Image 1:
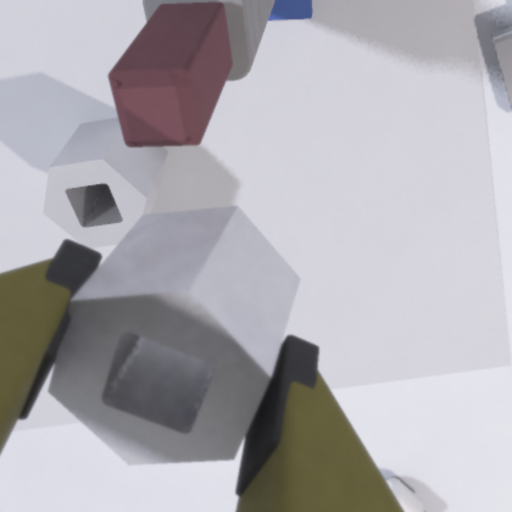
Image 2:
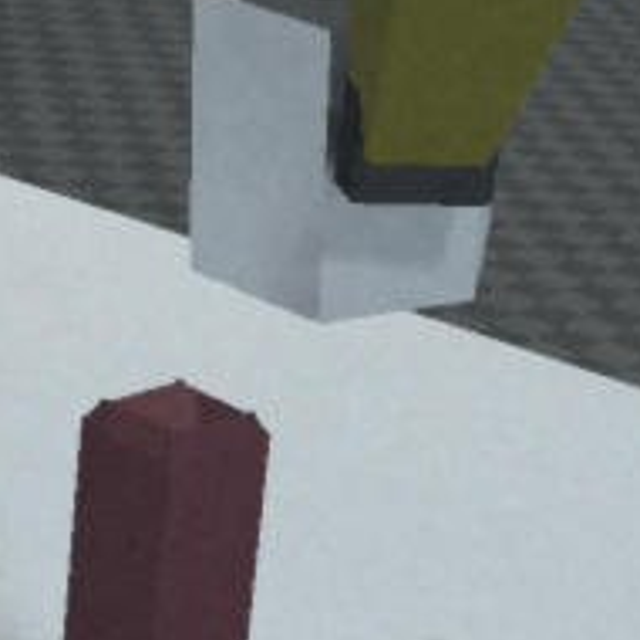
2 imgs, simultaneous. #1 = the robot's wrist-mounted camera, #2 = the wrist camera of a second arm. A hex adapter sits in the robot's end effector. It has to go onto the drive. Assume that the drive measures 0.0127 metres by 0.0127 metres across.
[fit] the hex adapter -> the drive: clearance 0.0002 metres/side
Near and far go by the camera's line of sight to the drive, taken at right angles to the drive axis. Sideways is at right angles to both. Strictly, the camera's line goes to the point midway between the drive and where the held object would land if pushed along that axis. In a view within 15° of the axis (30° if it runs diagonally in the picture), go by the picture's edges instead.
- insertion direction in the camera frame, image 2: [-0.12, 0.94, 0.33]
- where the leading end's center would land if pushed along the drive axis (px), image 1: (217, 257)
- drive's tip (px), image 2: (178, 406)
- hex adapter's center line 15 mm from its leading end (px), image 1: (185, 330)
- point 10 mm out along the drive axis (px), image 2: (188, 302)
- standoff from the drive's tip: 8.4 mm
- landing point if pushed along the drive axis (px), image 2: (333, 329)
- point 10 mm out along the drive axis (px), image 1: (137, 143)
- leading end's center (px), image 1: (209, 285)
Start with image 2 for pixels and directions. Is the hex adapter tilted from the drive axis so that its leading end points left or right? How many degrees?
4° right
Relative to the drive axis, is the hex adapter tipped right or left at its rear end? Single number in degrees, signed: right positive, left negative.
-4
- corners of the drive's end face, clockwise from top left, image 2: (95, 399), (180, 375), (260, 413), (176, 438)
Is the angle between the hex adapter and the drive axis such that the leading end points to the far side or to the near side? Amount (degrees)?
8° to the far side
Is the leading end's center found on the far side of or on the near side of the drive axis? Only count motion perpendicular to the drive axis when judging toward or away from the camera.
far side
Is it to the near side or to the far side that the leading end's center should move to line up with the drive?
near side
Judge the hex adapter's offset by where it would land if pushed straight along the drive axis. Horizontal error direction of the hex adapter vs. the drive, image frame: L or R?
R
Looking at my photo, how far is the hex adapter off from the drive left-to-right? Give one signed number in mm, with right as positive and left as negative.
+13.8 mm
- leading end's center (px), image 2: (343, 249)
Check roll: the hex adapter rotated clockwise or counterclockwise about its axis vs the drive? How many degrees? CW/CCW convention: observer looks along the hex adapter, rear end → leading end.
25° clockwise
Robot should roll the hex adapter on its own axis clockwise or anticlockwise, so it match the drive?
anticlockwise
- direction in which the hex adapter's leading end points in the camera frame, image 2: [-0.06, 0.88, 0.47]
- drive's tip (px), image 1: (153, 114)
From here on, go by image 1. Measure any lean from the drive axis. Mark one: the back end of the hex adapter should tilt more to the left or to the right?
right
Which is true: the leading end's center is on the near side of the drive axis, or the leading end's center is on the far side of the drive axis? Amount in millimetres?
20.9 mm to the far side
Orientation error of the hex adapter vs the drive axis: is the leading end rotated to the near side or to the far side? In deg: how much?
6° to the far side
